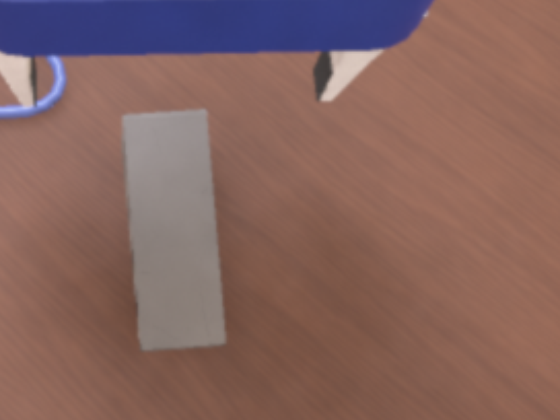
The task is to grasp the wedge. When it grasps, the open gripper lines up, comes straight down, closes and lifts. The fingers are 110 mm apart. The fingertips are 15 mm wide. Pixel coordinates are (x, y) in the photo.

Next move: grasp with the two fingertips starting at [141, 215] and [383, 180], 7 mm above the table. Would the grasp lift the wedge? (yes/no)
no
